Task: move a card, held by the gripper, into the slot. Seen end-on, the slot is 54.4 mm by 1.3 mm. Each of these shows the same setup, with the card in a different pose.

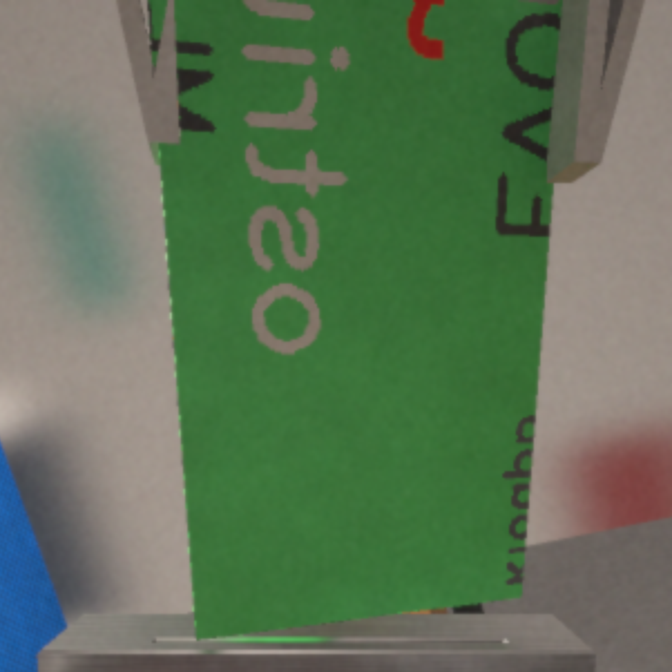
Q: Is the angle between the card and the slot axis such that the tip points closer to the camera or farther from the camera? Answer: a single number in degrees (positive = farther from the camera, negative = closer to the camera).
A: 7
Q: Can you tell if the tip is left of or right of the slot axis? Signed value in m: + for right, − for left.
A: 0.006
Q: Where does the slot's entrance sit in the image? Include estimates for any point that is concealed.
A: (329, 640)

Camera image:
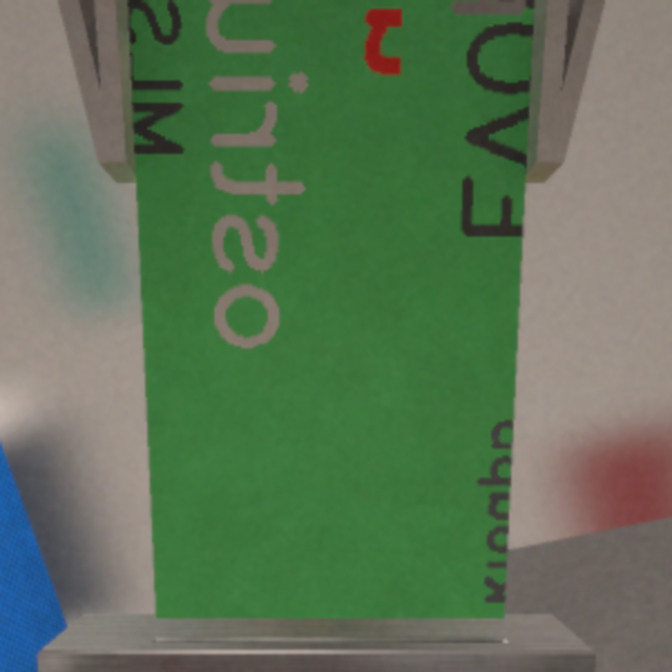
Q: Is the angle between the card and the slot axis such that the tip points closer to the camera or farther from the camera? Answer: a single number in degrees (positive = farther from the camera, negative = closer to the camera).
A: 0
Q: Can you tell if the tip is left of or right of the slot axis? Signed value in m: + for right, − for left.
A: 0.000
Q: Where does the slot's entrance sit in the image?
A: (329, 640)

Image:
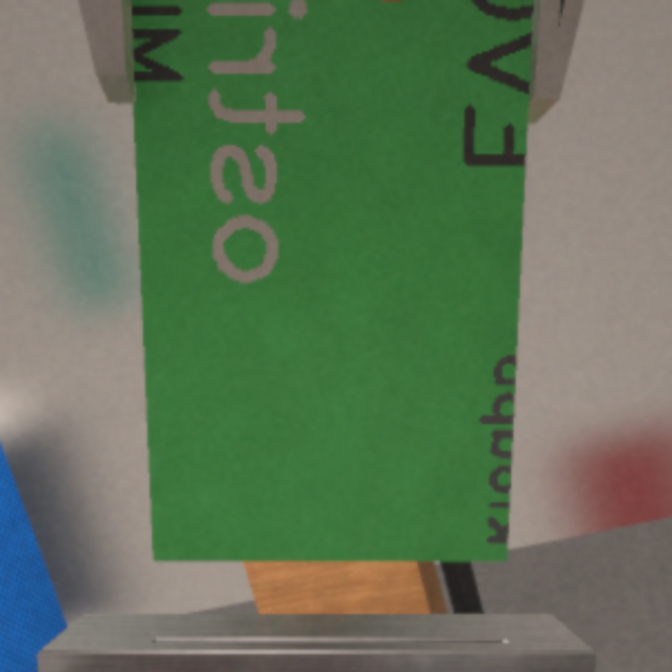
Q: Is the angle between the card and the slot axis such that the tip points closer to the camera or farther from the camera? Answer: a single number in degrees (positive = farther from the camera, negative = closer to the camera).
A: 0
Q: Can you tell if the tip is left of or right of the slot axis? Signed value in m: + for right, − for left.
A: 0.000
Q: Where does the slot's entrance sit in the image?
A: (329, 640)

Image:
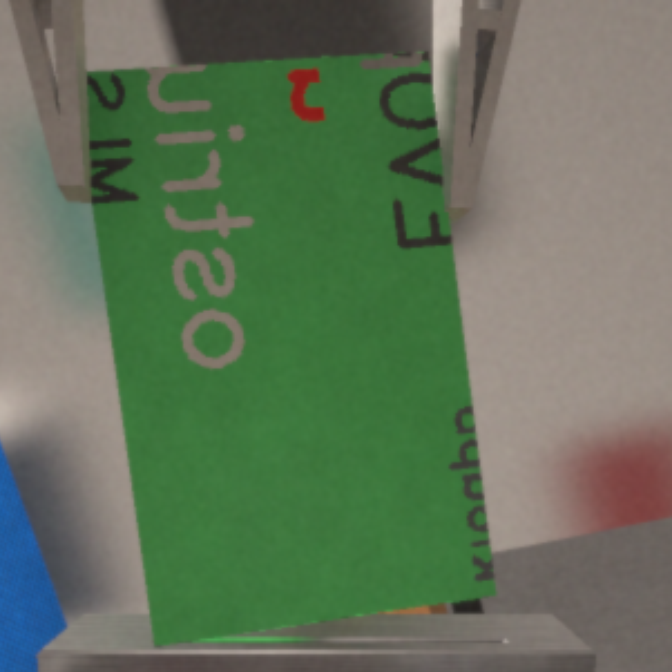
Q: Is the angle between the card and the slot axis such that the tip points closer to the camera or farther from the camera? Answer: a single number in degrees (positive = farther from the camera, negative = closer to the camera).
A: -8
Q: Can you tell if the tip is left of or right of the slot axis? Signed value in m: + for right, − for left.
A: 0.000
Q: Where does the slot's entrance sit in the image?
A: (329, 640)
